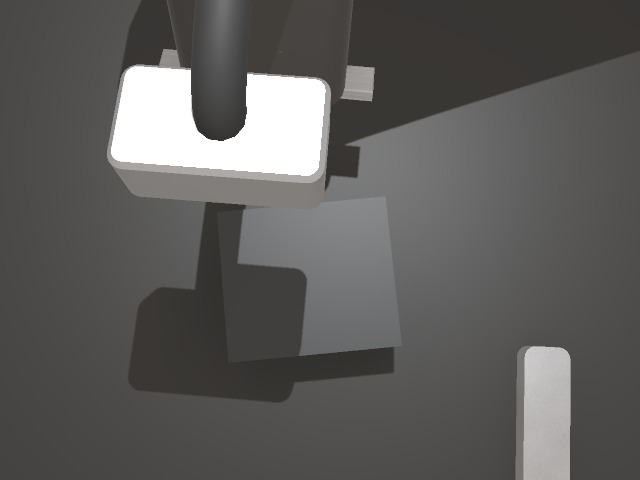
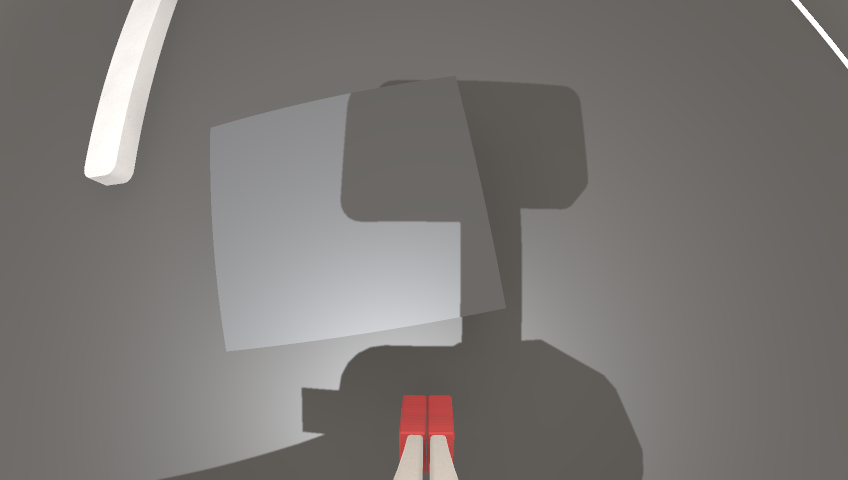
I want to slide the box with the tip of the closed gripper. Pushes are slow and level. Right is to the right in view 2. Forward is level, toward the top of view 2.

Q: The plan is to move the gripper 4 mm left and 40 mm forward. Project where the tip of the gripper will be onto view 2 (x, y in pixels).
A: (414, 282)

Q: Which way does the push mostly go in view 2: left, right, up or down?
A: up

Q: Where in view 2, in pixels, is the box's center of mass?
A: (350, 219)

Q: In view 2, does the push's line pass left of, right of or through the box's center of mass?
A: Right of it

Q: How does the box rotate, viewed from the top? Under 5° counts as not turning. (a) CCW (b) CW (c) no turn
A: a

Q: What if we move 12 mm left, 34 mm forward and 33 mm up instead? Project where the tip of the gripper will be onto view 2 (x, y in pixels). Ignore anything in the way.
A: (371, 299)
